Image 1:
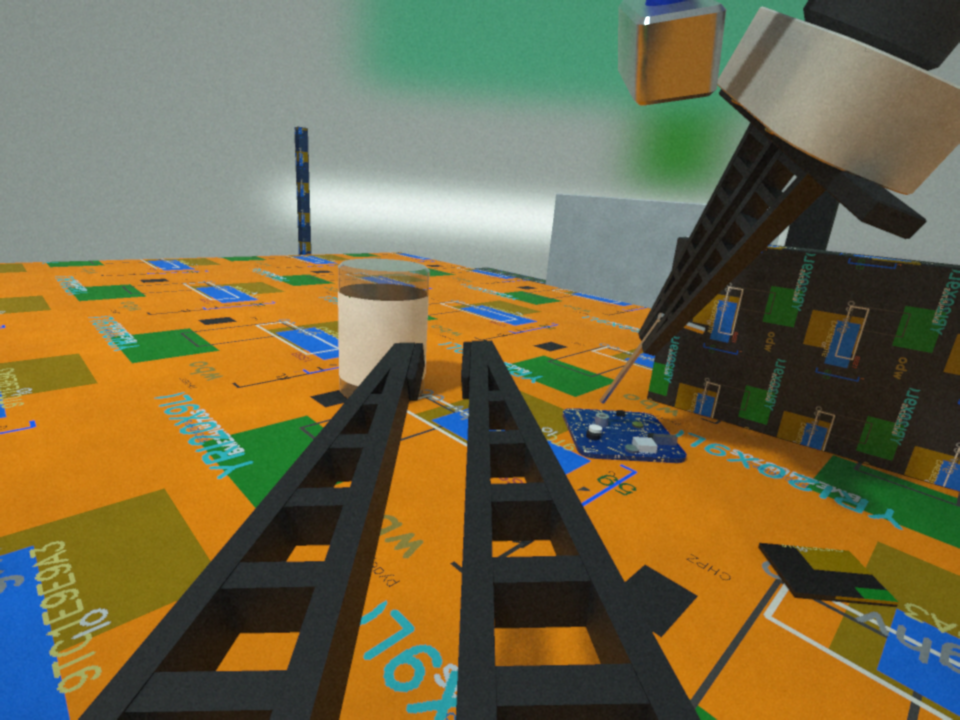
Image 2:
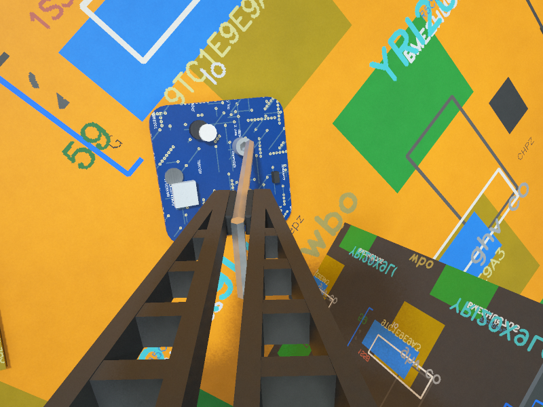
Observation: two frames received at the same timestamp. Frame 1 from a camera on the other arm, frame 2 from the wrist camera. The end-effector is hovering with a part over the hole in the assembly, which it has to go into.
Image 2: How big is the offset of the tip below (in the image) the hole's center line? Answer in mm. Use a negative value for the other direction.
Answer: -1.3

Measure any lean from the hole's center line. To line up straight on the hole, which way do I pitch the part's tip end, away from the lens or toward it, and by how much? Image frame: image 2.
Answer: Toward the lens, 19°

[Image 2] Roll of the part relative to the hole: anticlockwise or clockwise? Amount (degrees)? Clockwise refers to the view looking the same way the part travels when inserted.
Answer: Can't tell exactly from this view: somewhere between 9 deg clockwise and 20 deg anticlockwise. A closer look or another angle would help.

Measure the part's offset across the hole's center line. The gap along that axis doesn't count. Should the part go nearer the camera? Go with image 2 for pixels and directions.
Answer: No

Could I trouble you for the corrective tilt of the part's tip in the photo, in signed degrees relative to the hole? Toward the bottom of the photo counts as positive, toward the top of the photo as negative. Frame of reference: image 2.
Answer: +20°

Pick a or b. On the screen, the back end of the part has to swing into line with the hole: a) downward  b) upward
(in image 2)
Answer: b
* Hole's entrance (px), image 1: (602, 415)
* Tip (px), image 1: (602, 401)
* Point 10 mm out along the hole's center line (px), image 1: (605, 397)
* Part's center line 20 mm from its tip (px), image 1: (621, 374)
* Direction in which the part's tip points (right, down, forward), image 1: [-0.32, 0.70, 0.63]
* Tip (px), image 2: (250, 143)
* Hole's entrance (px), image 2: (244, 146)
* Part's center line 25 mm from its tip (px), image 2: (246, 171)
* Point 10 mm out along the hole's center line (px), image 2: (253, 148)
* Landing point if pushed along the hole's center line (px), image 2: (242, 142)
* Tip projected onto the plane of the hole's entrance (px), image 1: (599, 415)

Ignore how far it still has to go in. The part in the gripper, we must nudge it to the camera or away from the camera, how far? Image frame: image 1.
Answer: Away from the camera, 0.9 mm.

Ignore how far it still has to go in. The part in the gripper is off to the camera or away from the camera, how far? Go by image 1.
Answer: To the camera, 0.9 mm.
